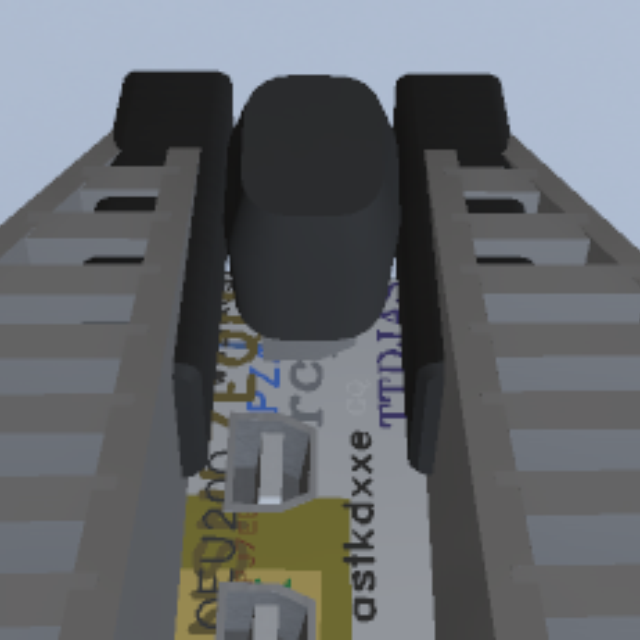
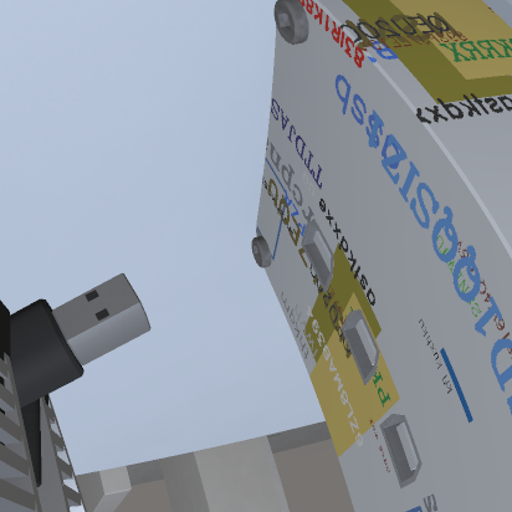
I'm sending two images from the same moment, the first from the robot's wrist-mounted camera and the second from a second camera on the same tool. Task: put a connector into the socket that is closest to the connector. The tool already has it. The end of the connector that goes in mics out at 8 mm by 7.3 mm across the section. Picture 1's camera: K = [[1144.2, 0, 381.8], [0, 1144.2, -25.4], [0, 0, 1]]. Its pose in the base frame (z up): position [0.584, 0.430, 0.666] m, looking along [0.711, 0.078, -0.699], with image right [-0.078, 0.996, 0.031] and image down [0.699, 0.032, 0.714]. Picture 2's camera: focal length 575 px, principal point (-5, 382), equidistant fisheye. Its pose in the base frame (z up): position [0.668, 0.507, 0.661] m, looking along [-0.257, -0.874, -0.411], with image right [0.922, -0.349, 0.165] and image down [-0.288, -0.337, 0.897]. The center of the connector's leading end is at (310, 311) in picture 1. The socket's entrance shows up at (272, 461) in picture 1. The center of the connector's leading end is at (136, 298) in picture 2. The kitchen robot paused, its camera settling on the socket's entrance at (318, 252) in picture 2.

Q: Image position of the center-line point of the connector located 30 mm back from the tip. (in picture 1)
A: (313, 155)

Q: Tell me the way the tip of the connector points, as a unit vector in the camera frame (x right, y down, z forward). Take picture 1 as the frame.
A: [-0.06, 0.56, 0.83]

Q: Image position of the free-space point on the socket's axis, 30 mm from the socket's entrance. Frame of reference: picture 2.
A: (138, 302)

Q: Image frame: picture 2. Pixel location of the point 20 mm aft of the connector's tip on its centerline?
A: (18, 360)

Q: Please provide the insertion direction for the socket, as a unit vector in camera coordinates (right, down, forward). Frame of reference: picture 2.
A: [0.94, -0.27, -0.20]

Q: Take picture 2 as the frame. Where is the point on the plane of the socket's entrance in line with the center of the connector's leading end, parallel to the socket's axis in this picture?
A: (318, 248)

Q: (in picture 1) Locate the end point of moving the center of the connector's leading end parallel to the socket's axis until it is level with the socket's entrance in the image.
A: (281, 458)

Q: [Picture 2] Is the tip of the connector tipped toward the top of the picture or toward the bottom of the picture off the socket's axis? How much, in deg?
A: Up, 12°

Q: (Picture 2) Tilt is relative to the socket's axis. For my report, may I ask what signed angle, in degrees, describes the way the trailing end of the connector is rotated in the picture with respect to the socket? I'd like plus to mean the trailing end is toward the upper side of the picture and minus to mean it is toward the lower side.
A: -12°

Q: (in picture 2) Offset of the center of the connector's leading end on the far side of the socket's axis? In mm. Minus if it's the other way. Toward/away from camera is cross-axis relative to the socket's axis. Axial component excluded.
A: -0.7

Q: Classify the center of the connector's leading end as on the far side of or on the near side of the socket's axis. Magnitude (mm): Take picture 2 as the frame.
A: Near side, 0.7 mm

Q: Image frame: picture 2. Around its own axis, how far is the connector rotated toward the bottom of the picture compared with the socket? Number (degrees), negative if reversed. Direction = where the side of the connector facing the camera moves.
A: 0

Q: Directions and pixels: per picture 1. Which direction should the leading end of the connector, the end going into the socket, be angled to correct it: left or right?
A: left

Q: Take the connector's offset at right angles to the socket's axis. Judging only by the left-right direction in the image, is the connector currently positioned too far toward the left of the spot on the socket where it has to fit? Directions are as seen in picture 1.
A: No

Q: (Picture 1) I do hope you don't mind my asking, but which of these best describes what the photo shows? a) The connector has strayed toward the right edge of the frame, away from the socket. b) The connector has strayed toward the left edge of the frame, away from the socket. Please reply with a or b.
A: a
